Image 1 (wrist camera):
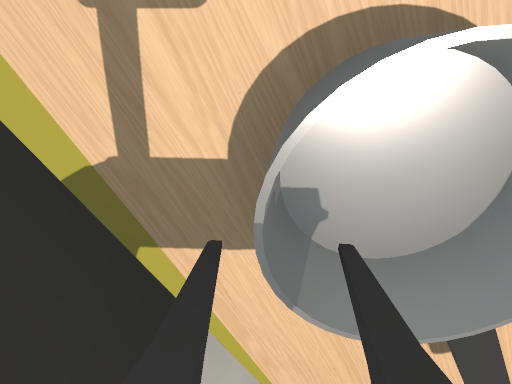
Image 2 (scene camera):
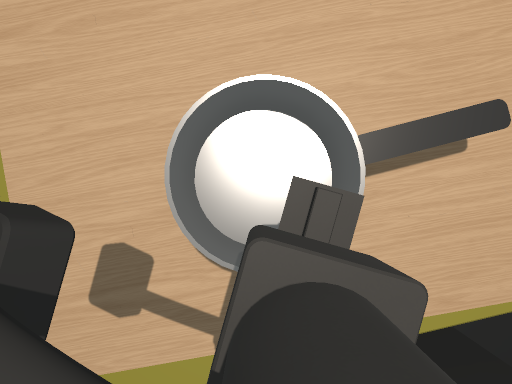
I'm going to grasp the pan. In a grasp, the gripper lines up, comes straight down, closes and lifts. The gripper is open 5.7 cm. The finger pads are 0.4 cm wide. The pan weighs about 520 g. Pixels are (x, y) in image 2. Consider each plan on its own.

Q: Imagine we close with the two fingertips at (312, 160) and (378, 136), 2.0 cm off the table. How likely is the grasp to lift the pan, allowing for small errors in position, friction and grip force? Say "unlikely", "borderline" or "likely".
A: unlikely

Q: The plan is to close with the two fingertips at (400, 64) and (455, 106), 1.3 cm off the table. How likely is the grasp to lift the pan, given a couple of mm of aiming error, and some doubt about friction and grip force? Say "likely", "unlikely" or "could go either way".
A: unlikely
